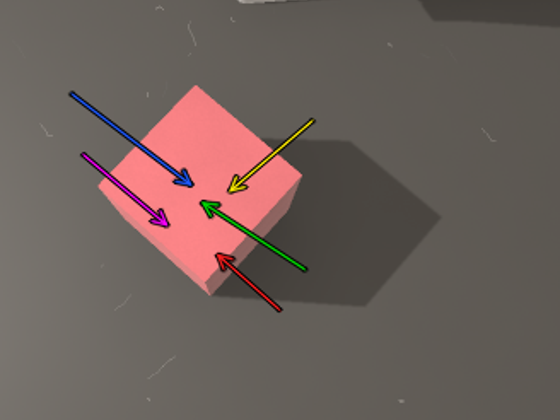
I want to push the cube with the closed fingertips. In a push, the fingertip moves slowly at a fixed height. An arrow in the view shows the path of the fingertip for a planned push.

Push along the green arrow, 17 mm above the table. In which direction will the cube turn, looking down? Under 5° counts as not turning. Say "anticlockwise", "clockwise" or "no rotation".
no rotation
